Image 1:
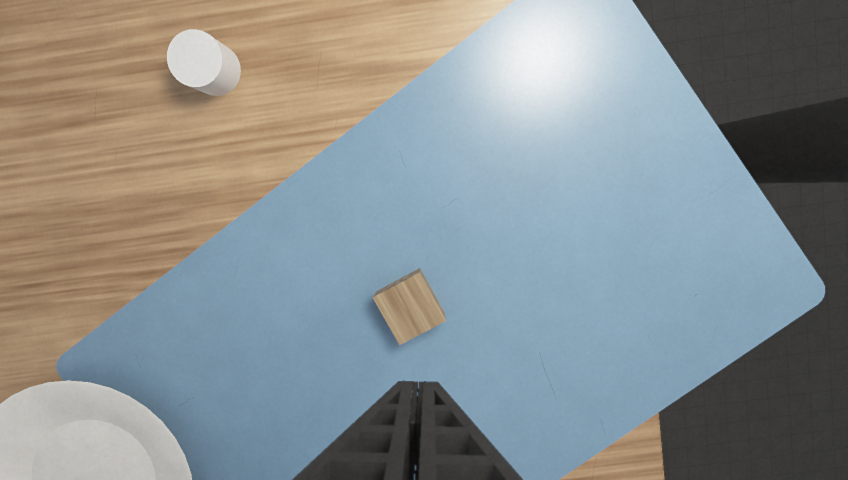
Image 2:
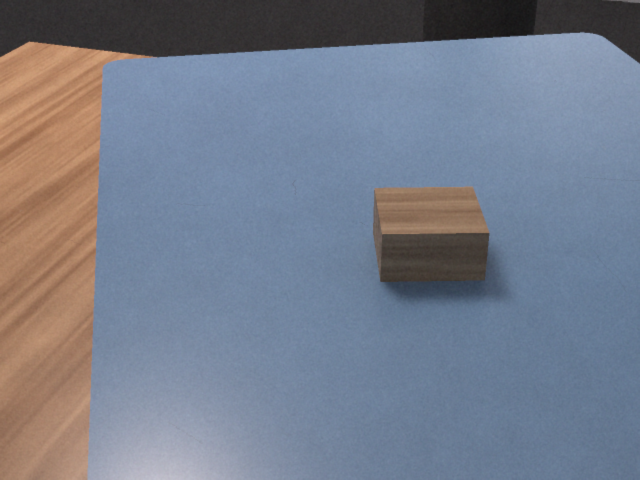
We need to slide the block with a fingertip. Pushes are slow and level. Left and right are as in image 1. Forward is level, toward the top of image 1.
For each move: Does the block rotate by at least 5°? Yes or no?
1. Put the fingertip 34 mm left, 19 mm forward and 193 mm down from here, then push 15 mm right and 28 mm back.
No
